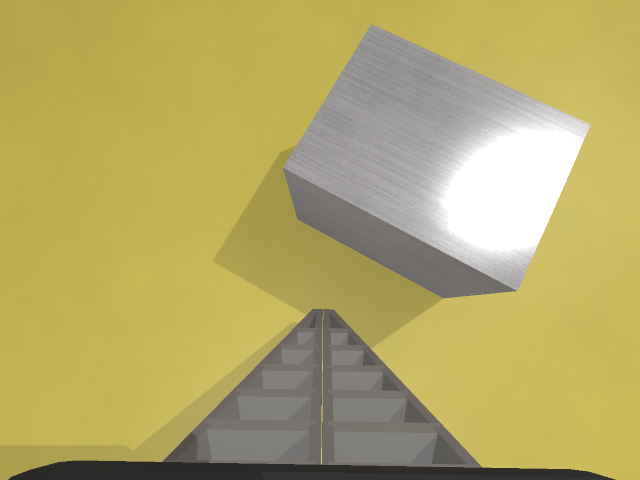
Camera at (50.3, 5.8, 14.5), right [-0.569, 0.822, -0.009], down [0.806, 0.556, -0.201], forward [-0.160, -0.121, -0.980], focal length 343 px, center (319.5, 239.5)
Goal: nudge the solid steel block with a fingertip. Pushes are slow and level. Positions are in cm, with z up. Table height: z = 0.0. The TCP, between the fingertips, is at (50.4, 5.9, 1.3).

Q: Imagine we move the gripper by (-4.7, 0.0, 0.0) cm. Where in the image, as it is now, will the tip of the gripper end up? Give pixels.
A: (389, 214)

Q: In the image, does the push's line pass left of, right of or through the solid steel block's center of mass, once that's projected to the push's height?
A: Through it

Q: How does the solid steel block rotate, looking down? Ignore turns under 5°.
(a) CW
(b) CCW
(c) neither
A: c
